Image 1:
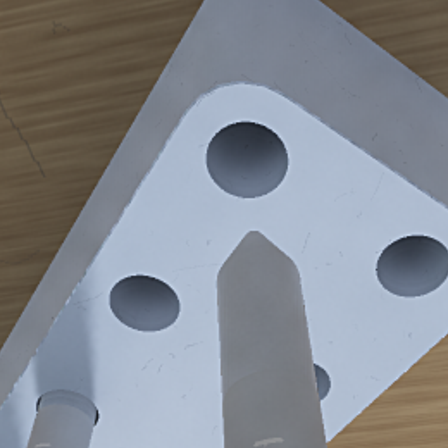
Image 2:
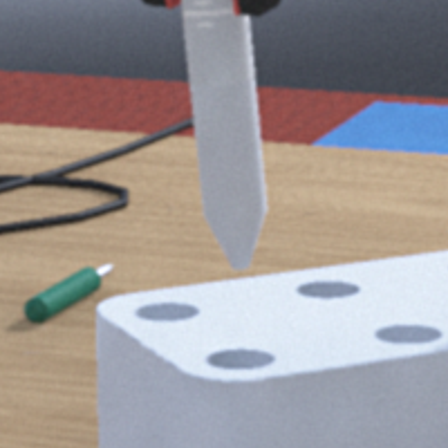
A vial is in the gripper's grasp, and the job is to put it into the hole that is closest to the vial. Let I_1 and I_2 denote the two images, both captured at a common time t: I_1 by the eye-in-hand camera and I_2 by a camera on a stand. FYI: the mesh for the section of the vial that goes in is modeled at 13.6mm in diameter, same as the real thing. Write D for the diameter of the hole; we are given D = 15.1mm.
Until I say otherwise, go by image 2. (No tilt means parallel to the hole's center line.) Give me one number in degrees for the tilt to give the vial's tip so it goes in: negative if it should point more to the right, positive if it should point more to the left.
+5°
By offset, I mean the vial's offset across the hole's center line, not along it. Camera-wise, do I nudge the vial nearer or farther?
nearer
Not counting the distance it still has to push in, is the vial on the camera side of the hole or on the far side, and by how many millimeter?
On the far side, 4.3 mm.
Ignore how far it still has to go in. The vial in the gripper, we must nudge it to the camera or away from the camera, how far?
To the camera, 4.3 mm.
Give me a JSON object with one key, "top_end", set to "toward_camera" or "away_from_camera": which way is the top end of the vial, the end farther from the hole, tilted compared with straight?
{"top_end": "away_from_camera"}
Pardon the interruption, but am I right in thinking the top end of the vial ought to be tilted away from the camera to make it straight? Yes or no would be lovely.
No
